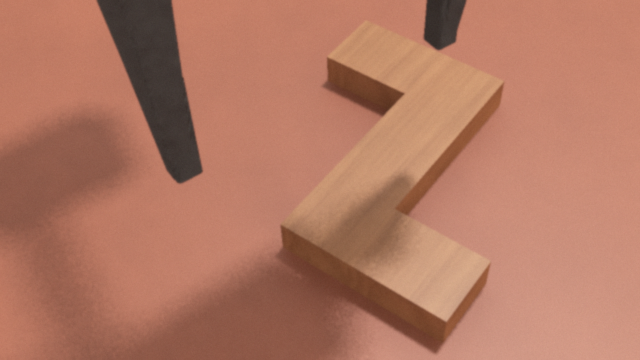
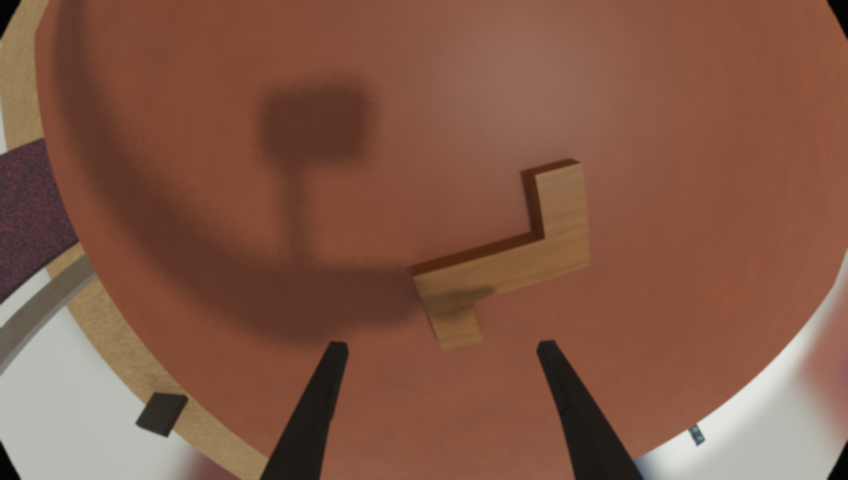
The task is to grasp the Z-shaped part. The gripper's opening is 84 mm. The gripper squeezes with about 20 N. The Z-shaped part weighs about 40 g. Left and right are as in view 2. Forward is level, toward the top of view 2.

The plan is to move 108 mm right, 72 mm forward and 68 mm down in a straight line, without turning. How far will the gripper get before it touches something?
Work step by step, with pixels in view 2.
Path of the gripper's tip: [445, 350] to [614, 163]
Height above the table: 65 mm to -2 mm
After 122 mm, a finger hits the Z-shaped part at [536, 175].
Answer: About 122 mm
